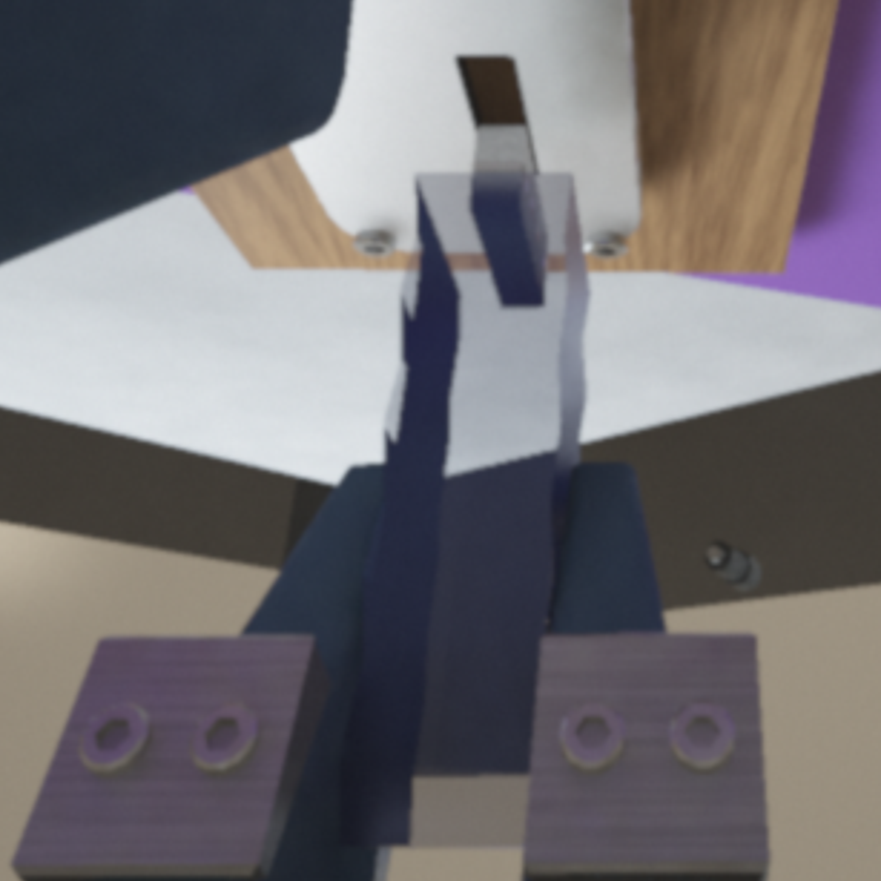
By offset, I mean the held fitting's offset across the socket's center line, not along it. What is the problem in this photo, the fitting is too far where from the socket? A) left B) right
B
